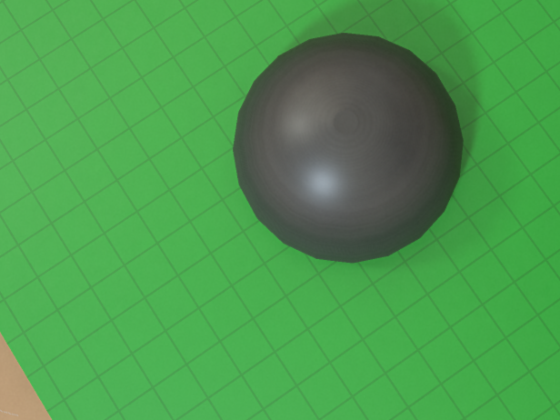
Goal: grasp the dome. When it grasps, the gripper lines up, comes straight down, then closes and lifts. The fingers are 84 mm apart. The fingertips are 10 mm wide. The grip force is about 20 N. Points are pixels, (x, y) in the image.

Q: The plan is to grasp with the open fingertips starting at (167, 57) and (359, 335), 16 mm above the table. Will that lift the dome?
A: No.
